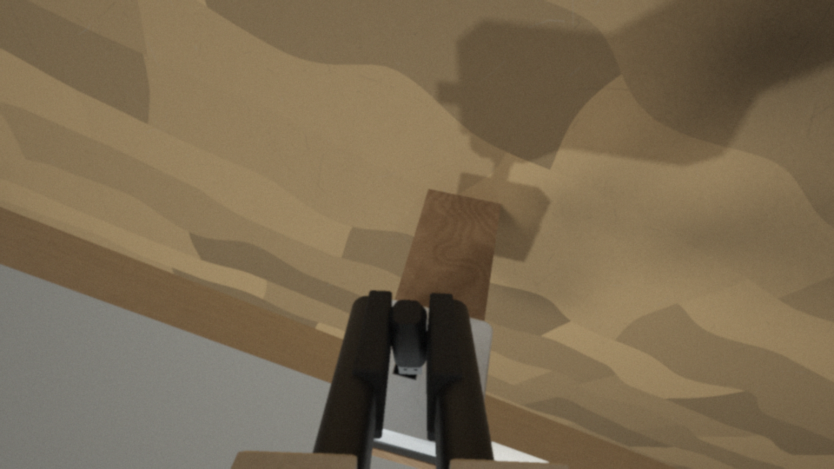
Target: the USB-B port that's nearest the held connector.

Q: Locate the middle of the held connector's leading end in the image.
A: [411, 364]
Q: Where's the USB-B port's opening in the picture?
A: [406, 366]
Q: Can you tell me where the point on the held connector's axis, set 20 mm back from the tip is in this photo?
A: [409, 344]
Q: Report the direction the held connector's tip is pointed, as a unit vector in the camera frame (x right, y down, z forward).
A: [0.01, 0.58, 0.81]
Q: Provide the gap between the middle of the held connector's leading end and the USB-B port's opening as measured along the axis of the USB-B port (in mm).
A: 4 mm
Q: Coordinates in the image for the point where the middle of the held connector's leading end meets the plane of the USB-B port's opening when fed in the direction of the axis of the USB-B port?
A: [410, 367]
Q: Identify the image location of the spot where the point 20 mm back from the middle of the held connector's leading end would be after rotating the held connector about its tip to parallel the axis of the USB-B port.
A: [413, 343]
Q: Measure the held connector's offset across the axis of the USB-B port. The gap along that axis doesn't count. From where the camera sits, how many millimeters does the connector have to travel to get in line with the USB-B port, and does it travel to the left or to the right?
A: 2 mm, to the left
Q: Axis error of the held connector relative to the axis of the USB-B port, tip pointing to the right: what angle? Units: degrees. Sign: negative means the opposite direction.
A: 3.4
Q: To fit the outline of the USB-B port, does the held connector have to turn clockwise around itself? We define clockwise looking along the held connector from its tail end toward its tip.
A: yes
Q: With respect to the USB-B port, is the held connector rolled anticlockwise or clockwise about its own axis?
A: anticlockwise
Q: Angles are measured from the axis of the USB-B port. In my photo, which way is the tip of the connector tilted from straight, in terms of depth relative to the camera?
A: Away from the camera
